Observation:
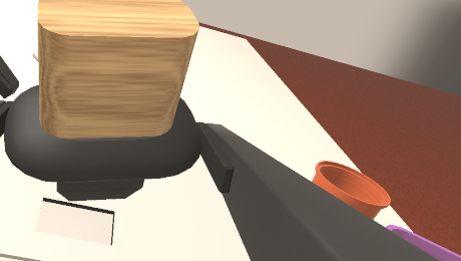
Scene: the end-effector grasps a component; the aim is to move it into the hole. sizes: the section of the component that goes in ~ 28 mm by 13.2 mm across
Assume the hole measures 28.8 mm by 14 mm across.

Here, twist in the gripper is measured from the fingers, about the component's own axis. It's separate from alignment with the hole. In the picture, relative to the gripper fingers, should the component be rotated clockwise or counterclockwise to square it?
It should be rotated clockwise.
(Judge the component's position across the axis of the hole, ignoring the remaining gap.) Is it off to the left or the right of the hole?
right
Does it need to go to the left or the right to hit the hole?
left
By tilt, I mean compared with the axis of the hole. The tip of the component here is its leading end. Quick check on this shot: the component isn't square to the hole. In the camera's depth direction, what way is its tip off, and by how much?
Toward the camera, 2°
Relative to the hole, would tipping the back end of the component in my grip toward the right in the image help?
Yes
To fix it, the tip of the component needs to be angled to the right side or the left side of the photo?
It needs to be angled to the left side.
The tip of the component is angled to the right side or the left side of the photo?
It is angled to the right side.
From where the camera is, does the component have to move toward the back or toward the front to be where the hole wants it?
front
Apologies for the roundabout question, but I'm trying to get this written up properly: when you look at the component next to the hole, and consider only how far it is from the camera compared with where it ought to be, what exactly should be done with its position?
Move it closer to the camera
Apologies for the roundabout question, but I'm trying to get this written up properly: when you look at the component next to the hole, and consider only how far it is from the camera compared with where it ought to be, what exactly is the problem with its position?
It's too far from the camera
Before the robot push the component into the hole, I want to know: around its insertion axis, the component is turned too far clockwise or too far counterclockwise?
Too far counterclockwise
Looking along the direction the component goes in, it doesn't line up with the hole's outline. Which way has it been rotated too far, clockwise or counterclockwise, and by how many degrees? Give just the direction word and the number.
counterclockwise 11
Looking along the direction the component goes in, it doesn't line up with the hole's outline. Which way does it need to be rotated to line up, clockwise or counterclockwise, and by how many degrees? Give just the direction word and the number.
clockwise 11
